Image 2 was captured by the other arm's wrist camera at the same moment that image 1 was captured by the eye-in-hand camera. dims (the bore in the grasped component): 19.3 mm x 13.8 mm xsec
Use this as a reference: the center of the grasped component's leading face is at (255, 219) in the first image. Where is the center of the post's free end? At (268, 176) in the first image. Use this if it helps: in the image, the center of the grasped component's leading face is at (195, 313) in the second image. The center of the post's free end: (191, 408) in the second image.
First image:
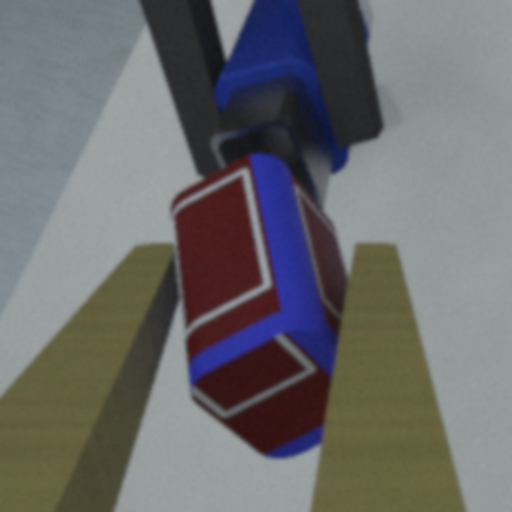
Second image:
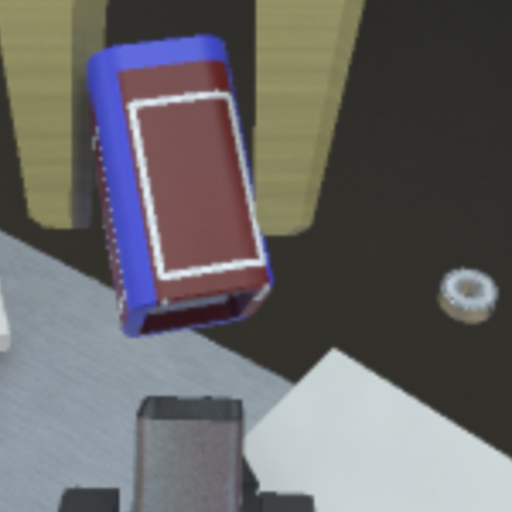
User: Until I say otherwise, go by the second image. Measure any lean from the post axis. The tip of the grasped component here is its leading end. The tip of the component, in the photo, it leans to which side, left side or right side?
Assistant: right
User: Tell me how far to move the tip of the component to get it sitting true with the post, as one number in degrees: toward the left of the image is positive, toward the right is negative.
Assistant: 12°
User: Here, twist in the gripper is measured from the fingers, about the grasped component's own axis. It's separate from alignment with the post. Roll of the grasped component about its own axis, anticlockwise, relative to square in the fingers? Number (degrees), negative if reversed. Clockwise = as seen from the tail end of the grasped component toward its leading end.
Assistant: 23
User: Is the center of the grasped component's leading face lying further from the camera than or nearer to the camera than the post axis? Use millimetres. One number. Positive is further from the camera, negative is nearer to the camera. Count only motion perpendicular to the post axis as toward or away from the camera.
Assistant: 0
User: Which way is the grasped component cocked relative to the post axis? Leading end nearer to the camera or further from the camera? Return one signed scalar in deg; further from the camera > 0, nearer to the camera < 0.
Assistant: -14
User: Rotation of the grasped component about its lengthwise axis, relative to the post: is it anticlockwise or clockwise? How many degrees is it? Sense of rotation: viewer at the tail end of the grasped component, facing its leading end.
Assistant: 9° anticlockwise
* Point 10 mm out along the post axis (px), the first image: (258, 211)
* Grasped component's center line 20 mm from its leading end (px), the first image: (275, 319)
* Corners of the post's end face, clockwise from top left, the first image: (206, 137), (285, 116), (327, 212), (252, 231)
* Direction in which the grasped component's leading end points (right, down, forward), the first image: [-0.28, -0.64, 0.71]
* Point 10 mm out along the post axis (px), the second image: (194, 329)
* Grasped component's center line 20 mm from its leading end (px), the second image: (169, 167)
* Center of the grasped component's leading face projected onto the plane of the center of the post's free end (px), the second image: (192, 407)
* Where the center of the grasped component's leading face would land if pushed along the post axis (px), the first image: (268, 176)
